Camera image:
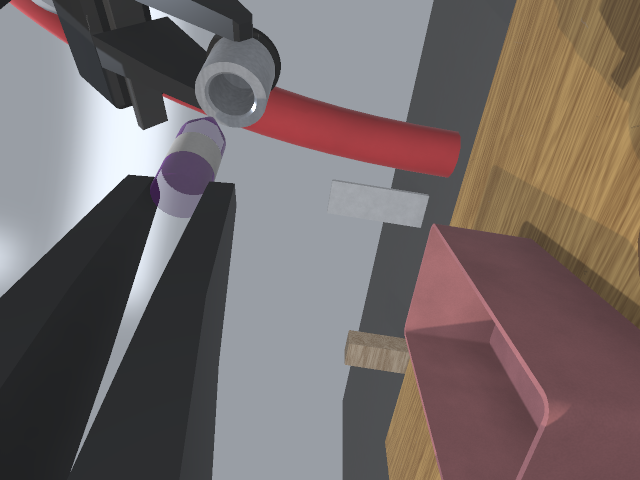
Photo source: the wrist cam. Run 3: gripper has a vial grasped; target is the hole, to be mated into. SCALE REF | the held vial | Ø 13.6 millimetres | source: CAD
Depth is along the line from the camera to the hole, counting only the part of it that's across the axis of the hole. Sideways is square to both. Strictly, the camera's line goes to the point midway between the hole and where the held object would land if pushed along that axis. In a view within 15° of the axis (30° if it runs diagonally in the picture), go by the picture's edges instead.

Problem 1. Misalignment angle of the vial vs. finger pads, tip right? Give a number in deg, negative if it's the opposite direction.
-1

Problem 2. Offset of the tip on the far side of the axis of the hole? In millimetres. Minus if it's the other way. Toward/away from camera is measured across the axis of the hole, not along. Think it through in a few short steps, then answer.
Tip at [210, 121], hole at [230, 96]
Gap along the axis ≈ 3.6 mm
Pushed straight in, it lands at [213, 115]
Its miss has a component of 24.1 px to the far side
Scale that way ≈ 2.65 px/mm
Offset = 24.1 / 2.65 = 9.1 mm
Final answer: 9.1

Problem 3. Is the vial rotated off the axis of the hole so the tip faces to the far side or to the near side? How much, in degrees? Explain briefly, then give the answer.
Tip at [210, 121]
30 mm back along its center line: [188, 173]
If it were straight, that would be at [183, 184]
The difference has a component of 10.7 px to the near side
At about 2.64 px/mm, that's 10.7 / 2.64 = 4.1 mm
Its rear end leans asin(4.1 / 30) = 8° that way, so its tip points to the far side
Final answer: far side, 8°

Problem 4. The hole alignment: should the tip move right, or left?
right
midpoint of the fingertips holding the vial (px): [185, 187]
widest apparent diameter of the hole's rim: 49 px
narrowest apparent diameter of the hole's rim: 39 px
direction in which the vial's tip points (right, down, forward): [0.00, -0.67, 0.74]
